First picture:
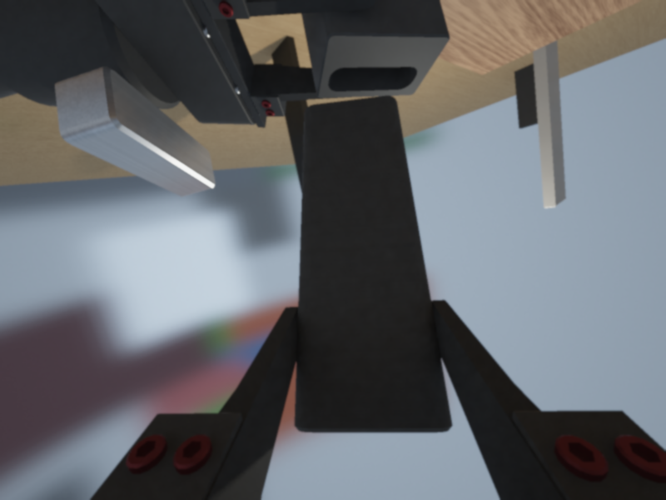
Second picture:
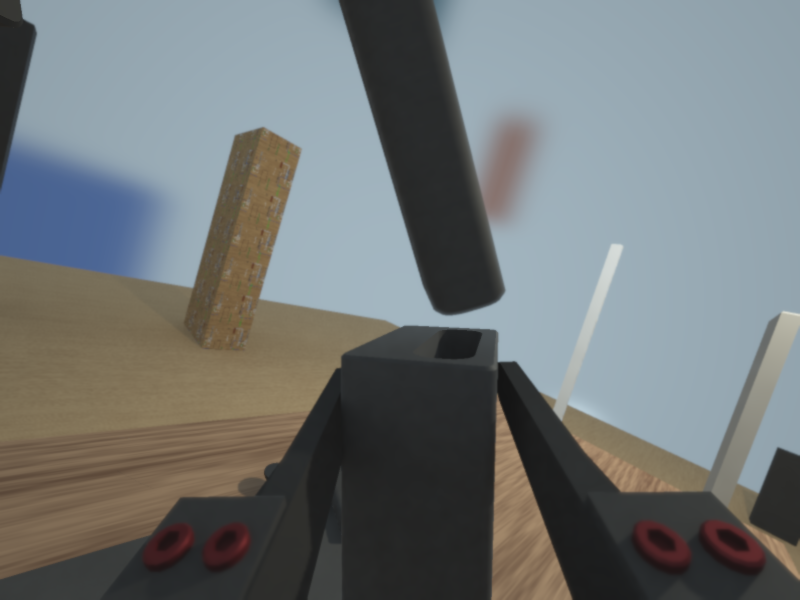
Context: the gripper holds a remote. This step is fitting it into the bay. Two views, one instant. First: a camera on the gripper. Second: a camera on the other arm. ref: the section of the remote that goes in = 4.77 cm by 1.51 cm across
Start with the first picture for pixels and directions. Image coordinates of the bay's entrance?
(373, 79)

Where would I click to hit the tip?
(350, 111)

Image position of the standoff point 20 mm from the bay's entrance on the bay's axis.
(380, 113)

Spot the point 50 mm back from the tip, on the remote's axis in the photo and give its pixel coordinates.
(355, 190)

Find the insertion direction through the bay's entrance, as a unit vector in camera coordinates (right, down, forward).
[-0.18, -0.97, 0.13]

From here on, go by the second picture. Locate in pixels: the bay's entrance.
(453, 340)

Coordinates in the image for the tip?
(456, 291)

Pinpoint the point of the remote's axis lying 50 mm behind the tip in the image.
(400, 90)

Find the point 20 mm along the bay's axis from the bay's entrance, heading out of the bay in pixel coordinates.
(454, 276)

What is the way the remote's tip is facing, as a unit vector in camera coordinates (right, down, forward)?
[0.29, 0.94, 0.18]

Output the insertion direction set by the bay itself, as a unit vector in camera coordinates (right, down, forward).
[-0.01, 1.00, 0.06]

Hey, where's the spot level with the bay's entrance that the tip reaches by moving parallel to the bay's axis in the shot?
(455, 351)

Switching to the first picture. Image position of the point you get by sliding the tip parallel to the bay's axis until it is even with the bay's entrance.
(344, 84)

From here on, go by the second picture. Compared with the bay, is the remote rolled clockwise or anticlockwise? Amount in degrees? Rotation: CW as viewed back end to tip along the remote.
anticlockwise, 16 degrees

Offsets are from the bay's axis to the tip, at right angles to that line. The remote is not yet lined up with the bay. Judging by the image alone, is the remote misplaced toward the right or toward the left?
Toward the right

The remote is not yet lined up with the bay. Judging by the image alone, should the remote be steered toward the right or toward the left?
Toward the left

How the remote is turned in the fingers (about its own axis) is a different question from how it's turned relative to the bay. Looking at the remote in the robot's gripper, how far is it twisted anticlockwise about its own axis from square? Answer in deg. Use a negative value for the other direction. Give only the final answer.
0

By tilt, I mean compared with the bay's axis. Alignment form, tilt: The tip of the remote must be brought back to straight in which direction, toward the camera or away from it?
The tip must be brought back 10° toward the camera.

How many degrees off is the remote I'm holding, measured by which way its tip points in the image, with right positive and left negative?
16°

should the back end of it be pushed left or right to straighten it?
right

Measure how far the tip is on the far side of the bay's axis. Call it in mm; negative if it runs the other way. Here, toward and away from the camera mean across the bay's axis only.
-15

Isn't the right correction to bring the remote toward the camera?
No

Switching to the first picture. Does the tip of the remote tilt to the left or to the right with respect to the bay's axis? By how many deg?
right, 5 degrees
